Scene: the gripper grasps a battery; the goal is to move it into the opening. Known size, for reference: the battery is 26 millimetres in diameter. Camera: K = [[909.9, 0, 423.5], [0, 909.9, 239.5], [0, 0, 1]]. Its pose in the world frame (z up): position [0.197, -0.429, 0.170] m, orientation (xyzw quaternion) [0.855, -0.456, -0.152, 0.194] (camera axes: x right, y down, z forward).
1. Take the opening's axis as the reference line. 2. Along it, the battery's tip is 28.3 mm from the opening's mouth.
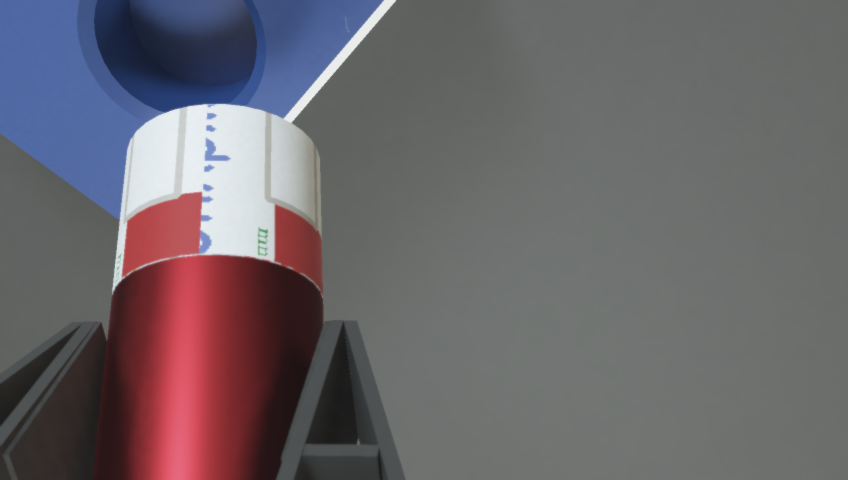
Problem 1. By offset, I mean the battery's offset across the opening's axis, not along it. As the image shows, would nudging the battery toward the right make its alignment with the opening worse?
Yes
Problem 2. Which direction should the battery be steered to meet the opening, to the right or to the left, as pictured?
It should be steered to the left.
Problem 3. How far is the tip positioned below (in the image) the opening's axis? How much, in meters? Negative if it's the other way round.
0.0085
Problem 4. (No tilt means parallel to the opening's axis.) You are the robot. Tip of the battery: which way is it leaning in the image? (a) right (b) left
b
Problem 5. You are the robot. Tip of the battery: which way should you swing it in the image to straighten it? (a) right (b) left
a
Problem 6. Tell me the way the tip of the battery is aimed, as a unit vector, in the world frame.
[0.37, 0.41, -0.84]
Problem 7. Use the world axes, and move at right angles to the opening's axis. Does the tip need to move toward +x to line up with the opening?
No
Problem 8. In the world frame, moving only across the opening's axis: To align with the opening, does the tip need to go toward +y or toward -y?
+y
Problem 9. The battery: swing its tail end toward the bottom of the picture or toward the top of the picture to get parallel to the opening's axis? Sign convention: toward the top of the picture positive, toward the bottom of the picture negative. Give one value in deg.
32
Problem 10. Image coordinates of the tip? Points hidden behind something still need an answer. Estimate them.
[225, 161]
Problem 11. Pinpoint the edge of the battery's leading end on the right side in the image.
[318, 152]
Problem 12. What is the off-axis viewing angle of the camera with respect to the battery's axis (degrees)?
55
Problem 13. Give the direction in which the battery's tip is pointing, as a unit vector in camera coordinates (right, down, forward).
[-0.08, -0.86, 0.50]
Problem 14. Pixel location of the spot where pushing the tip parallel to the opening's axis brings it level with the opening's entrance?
[272, 93]
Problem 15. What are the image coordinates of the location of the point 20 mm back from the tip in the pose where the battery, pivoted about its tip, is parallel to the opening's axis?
[179, 227]
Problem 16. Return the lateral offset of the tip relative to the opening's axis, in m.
0.0182
